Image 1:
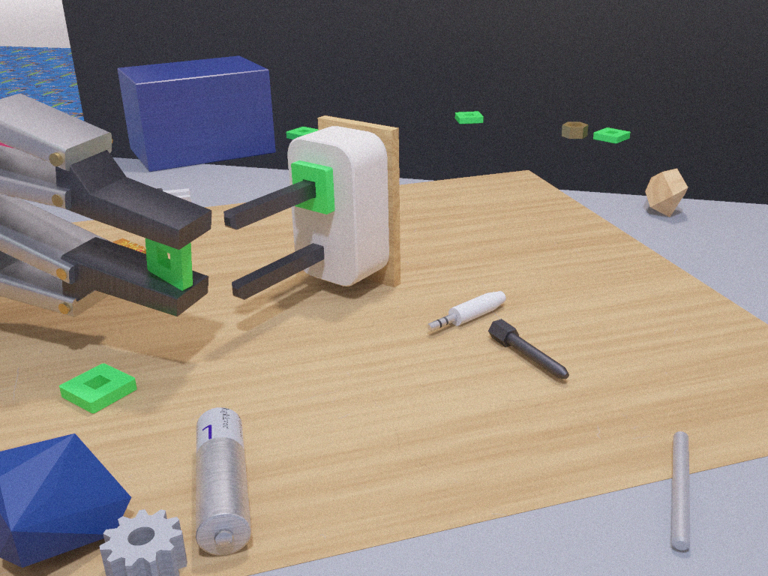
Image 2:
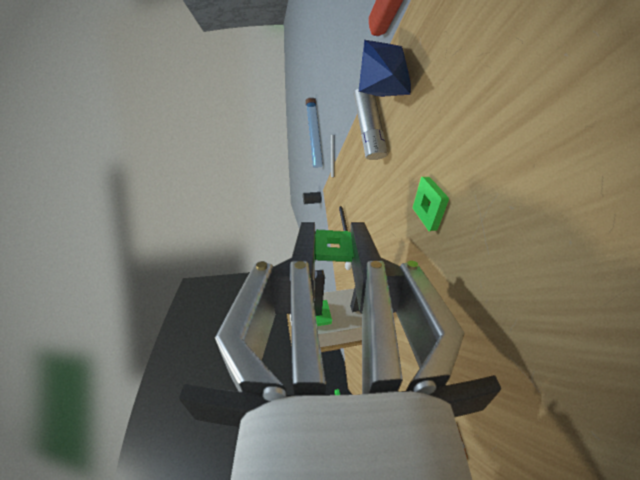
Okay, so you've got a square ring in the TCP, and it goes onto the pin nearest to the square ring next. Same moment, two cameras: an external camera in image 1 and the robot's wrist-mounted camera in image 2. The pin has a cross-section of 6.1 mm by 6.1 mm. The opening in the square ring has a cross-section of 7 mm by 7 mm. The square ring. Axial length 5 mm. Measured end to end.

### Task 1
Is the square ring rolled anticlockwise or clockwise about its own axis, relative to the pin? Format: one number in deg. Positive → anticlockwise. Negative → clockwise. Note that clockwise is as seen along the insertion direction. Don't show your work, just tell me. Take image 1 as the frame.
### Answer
-11

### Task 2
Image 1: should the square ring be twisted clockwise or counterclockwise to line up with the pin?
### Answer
counterclockwise

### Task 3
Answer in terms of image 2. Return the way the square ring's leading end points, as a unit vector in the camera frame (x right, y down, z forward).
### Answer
[-0.09, 0.73, 0.68]

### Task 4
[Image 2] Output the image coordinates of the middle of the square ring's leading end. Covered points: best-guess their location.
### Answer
[332, 248]

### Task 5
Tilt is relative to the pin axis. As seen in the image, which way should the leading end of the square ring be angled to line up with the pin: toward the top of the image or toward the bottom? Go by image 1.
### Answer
bottom

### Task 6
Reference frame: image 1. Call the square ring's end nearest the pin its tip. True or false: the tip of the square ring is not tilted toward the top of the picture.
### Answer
False

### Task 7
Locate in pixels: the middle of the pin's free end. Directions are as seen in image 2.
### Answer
[319, 272]

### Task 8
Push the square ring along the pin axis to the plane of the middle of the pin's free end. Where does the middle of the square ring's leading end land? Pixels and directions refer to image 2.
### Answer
[329, 275]

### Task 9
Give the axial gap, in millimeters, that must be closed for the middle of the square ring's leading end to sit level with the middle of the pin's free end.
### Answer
23 mm

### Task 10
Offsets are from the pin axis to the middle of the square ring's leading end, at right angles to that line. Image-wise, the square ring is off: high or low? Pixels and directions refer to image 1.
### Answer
Low

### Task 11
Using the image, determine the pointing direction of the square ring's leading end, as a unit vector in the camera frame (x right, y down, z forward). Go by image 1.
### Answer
[0.59, -0.40, 0.70]

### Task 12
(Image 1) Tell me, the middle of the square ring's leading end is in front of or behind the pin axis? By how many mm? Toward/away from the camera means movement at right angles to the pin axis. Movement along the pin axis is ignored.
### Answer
behind, 6 mm

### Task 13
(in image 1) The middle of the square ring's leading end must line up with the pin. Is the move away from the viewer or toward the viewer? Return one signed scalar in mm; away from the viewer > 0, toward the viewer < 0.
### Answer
-6

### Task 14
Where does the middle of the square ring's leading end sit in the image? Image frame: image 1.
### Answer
[174, 253]

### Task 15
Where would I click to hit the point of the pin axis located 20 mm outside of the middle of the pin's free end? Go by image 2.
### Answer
[320, 248]

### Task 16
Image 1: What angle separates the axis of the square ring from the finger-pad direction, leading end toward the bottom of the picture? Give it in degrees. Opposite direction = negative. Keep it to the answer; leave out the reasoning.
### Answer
-5

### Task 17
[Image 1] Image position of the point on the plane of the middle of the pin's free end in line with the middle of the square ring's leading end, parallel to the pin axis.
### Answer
[222, 233]

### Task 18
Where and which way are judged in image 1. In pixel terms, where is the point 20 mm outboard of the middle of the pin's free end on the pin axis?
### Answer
[185, 238]

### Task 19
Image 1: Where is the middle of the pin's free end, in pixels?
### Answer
[227, 221]
